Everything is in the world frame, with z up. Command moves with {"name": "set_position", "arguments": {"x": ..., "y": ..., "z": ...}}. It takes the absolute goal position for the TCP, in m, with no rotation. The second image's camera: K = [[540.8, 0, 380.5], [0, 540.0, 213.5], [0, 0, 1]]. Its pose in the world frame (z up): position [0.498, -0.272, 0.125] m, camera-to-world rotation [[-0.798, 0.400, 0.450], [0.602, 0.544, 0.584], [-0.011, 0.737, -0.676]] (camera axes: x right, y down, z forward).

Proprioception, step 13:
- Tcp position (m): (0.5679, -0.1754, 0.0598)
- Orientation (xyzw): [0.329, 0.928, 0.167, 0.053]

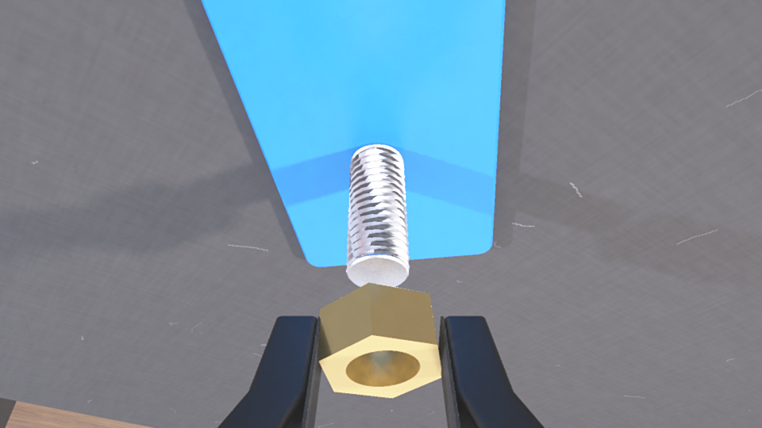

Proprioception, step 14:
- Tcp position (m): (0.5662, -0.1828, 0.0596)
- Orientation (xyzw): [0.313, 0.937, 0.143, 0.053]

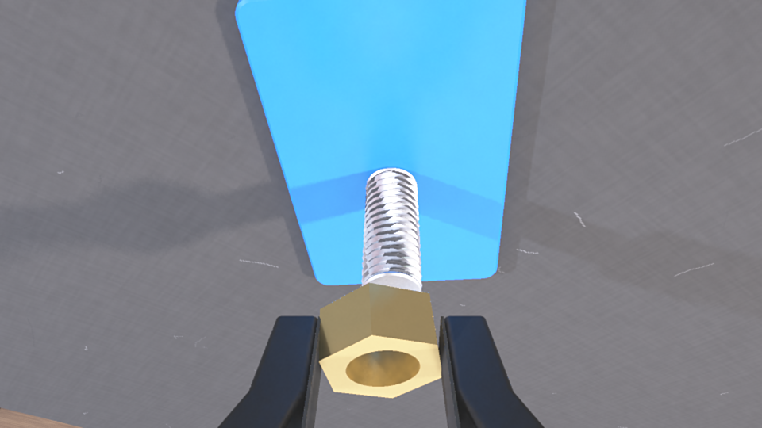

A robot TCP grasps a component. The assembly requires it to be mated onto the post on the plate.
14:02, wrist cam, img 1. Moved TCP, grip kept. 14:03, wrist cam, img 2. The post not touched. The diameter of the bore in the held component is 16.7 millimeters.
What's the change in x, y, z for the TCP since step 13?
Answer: (-0.0017, -0.0074, -0.0002)
